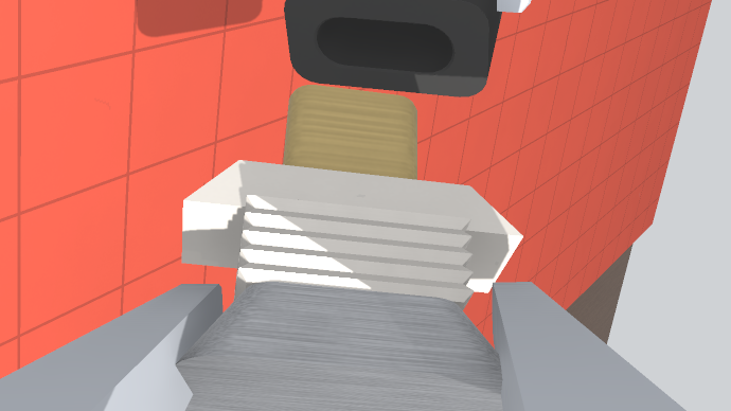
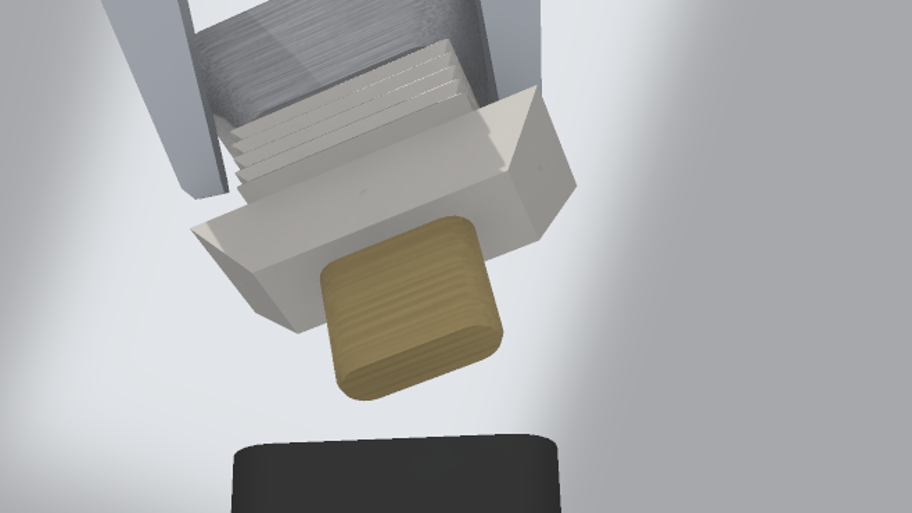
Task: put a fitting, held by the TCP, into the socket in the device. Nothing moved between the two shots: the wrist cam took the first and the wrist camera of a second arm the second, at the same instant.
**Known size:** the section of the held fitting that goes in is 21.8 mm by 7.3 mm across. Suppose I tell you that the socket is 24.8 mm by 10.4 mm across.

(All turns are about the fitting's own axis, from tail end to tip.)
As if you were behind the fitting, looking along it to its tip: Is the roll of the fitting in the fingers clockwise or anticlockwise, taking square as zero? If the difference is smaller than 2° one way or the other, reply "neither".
Clockwise
